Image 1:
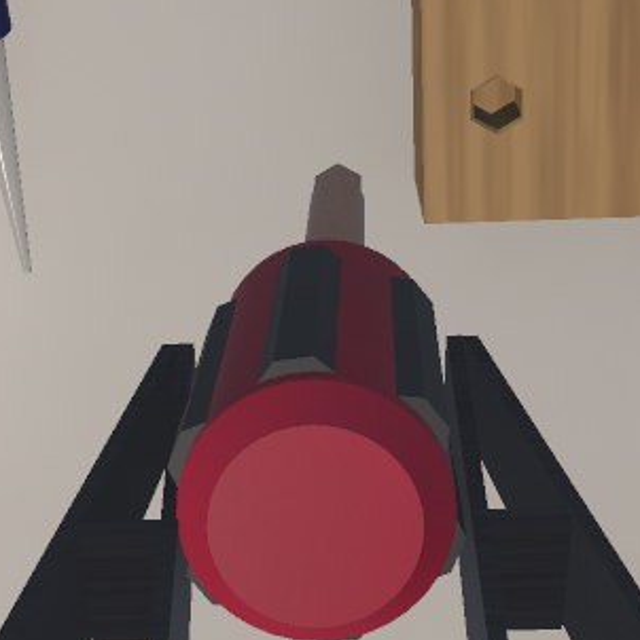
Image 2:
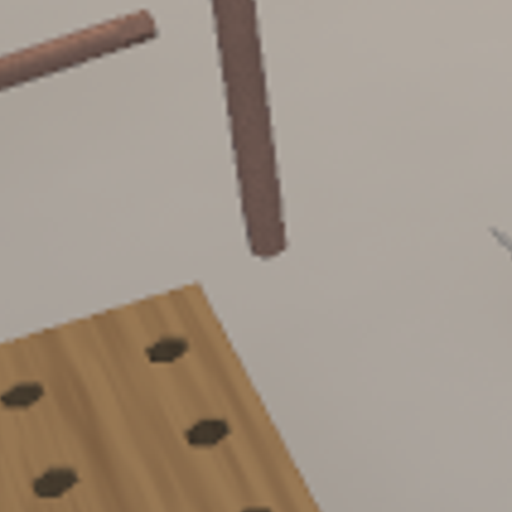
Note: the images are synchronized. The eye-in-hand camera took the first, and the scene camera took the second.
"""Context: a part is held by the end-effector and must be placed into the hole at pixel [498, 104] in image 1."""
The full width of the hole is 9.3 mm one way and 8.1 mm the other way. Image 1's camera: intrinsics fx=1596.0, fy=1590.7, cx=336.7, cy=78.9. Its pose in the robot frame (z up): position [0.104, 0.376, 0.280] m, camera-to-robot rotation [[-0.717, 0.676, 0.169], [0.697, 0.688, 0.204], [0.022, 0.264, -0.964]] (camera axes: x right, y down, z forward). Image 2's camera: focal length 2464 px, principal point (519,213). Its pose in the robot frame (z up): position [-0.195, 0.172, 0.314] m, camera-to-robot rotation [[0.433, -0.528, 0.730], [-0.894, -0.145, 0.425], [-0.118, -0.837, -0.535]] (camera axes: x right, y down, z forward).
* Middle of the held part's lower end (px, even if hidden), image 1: (338,187)
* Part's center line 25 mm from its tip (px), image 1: (335,228)
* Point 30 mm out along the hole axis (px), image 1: (522,160)
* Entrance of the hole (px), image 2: (166,348)
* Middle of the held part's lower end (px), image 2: (268,248)
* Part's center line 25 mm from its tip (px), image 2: (254,152)
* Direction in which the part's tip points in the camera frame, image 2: [0.05, 0.80, 0.60]
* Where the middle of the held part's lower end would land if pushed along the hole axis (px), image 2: (275,285)
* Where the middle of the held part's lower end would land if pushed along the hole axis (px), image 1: (337,169)
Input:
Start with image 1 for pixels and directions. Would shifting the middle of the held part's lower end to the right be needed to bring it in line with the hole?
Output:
Yes
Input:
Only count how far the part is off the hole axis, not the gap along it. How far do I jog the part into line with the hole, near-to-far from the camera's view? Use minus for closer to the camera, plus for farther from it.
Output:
-4.7 mm
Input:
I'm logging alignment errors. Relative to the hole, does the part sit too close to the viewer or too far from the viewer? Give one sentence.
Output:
It sits too far from the viewer.
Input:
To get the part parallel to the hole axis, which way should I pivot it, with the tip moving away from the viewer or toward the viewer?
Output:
Toward
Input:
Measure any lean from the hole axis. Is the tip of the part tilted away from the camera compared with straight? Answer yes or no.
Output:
yes
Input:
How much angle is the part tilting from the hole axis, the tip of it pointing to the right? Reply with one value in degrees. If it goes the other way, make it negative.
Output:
1
